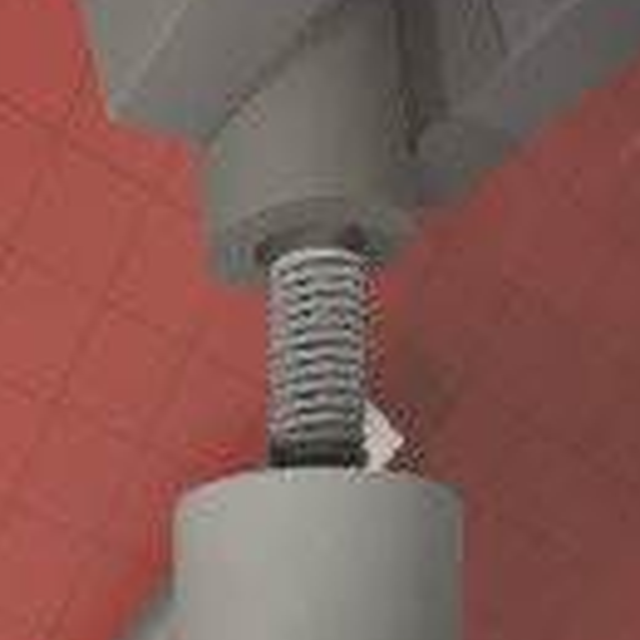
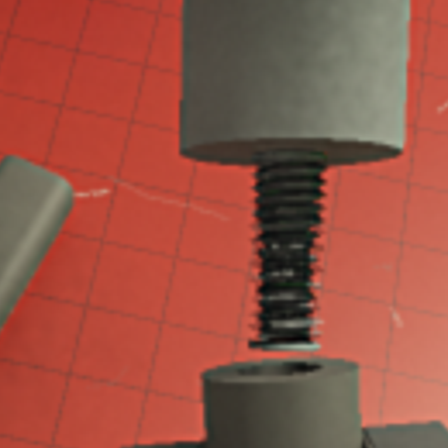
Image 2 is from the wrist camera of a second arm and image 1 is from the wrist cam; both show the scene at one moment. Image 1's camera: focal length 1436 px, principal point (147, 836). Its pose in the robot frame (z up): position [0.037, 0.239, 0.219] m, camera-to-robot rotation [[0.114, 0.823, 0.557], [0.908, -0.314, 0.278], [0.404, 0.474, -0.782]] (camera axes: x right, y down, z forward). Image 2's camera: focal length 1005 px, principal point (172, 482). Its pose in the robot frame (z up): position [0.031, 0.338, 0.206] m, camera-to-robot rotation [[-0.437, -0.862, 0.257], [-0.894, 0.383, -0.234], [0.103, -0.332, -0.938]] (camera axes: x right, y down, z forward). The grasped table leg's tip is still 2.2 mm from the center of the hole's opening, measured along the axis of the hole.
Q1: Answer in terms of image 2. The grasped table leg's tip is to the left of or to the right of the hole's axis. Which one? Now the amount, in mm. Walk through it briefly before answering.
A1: Leading end at (284, 349), hole at (279, 369)
Gap along the axis ≈ 2.2 mm
Pushed straight in, it lands at (285, 370)
Its miss has a component of 5.6 px to the right
Scale that way ≈ 9.47 px/mm
Offset = 5.6 / 9.47 = 0.6 mm
So: right, 0.6 mm
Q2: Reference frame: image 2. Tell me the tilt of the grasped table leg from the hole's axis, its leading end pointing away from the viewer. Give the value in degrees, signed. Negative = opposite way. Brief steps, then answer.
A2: If it were straight, the grasped table leg would be seen about 82° from end-on
It's seen about 87° from end-on
Its rear end leans 87 - 82 = 5° away from the viewer, so its leading end points toward the viewer
So: -5
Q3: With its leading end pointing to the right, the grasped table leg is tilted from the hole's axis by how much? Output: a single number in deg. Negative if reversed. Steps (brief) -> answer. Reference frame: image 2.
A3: Leading end at (284, 349)
30 mm back along its center line: (293, 45)
If it were straight, that would be at (269, 42)
The difference has a component of 23.5 px to the right
At about 10.25 px/mm, that's 23.5 / 10.25 = 2.3 mm
Its rear end leans asin(2.3 / 30) = 4° that way, so its leading end points to the left
So: -4
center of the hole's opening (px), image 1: (310, 248)
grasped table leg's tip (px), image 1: (319, 267)
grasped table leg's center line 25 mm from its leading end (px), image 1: (316, 577)
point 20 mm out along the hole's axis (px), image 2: (270, 174)
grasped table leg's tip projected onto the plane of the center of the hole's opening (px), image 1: (316, 240)
